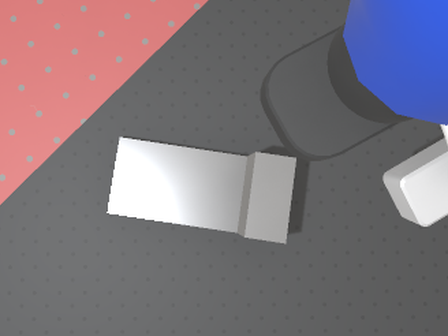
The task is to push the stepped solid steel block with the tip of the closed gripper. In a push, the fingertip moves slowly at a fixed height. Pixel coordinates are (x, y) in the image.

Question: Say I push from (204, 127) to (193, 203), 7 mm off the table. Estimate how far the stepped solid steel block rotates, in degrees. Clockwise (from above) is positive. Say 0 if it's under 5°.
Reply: -43
